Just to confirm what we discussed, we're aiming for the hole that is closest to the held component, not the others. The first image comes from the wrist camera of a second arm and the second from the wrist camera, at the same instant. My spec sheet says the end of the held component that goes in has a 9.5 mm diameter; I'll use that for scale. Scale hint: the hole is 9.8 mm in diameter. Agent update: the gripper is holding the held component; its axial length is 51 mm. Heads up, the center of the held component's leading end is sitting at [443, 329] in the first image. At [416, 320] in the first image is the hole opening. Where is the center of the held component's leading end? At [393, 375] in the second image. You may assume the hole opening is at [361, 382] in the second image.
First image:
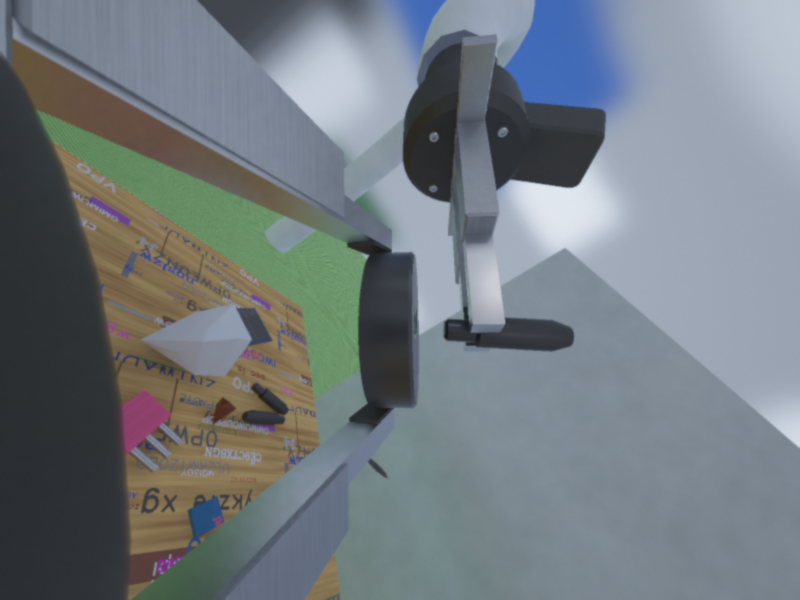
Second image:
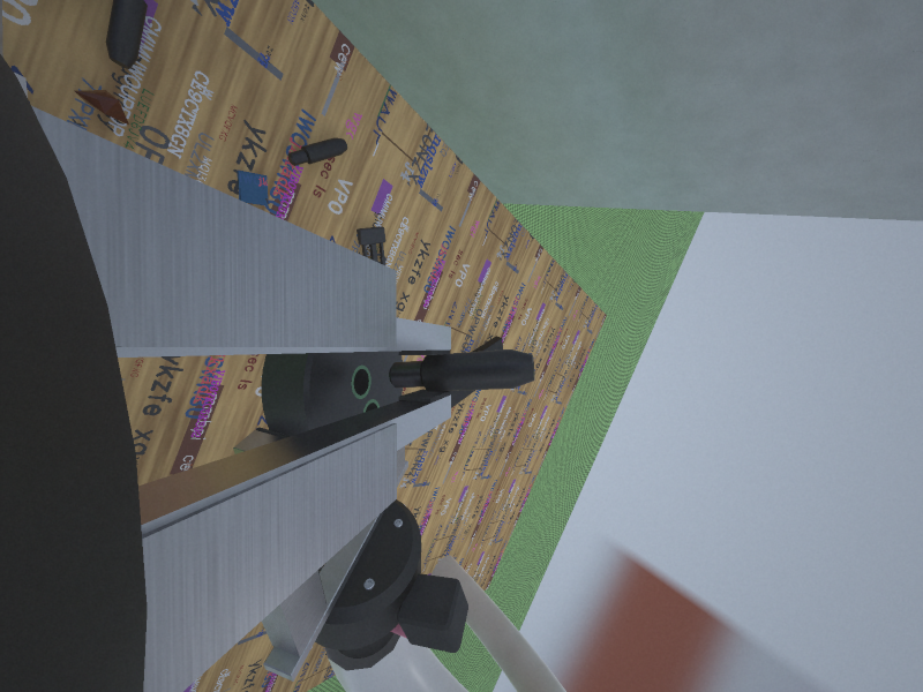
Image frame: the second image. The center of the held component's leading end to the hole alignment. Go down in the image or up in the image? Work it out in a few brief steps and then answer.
Tip at [393, 375], hole at [361, 382]
Gap along the axis ≈ 11.4 mm
Pushed straight in, it lands at [366, 374]
Its miss has a component of 7.6 px up in the image
Scale that way ≈ 2.67 px/mm
Offset = 7.6 / 2.67 = 2.8 mm
Final answer: down
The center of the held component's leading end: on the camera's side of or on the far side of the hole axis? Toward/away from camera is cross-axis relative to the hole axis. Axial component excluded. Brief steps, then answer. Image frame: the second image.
The second image: tip at [393, 375], hole at [361, 382]
The first image: tip at [443, 329], hole at [416, 320]
Let g be the gap along the axis, d the offset away from the second image's camera, and s the offset downward in the second image
s ≈ -2.9 mm
In the second image it looks 11.0 mm out along the axis: 0.83 g + 0.55 d + 0.01 s = 11.0
In the first image it looks 3.9 mm across the axis (down is positive): 0.87 d - 0.49 s = 3.9
Solving: g = 11.4 mm, d = 2.8 mm
Final answer: far side
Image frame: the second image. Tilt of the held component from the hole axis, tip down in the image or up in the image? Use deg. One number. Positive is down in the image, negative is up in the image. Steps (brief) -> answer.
Tip at [393, 375]
50 mm back along its center line: [530, 367]
If it were straight, that would be at [530, 379]
The difference has a component of 11.3 px up in the image
At about 3.05 px/mm, that's 11.3 / 3.05 = 3.7 mm
Its tail end leans asin(3.7 / 50) = 4° that way, so its tip points down in the image
Final answer: 4
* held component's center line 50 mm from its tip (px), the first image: [566, 336]
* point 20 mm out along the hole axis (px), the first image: [464, 320]
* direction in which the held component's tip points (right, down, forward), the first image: [-1.00, -0.05, 0.05]
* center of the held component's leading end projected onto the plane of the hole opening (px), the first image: [416, 329]
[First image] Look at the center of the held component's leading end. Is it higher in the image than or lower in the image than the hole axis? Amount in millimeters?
lower, 3.9 mm
